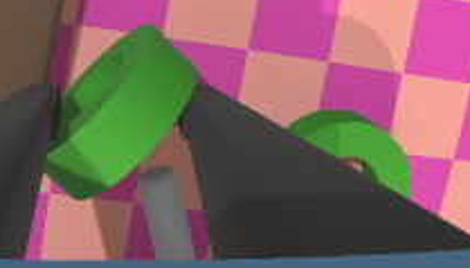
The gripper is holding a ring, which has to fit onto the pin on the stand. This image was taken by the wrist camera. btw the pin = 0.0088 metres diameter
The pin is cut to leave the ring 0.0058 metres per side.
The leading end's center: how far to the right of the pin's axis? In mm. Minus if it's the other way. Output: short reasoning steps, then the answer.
Leading end at [133, 131], pin at [155, 171]
Gap along the axis ≈ 12.1 mm
Pushed straight on, it lands at [145, 183]
Its miss has a component of 12.3 px left
Scale that way ≈ 4.57 px/mm
Offset = 12.3 / 4.57 = 2.7 mm
=> -2.7
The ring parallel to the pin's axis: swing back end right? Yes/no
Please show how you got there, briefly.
Leading end at [133, 131]
10 mm back along its center line: [99, 100]
If it were straight, that would be at [122, 87]
The difference has a component of 25.6 px left
At about 4.8 px/mm, that's 25.6 / 4.8 = 5.3 mm
Its back end leans asin(5.3 / 10) = 32° that way, so its leading end points right
=> yes
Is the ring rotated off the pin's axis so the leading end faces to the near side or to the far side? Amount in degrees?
1° to the far side
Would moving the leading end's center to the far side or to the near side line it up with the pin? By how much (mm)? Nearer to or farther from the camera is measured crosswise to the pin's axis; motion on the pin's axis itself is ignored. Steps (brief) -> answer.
Leading end at [133, 131], pin at [155, 171]
Gap along the axis ≈ 12.1 mm
Pushed straight on, it lands at [145, 183]
Its miss has a component of 8.7 px to the near side
Scale that way ≈ 1.63 px/mm
Offset = 8.7 / 1.63 = 5.3 mm
=> 5.3 mm to the far side
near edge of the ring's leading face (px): [141, 162]
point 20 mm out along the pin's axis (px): [135, 87]
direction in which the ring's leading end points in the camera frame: [0.71, 0.67, 0.21]
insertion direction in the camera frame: [0.23, 0.95, 0.23]
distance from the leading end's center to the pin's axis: 6.0 mm
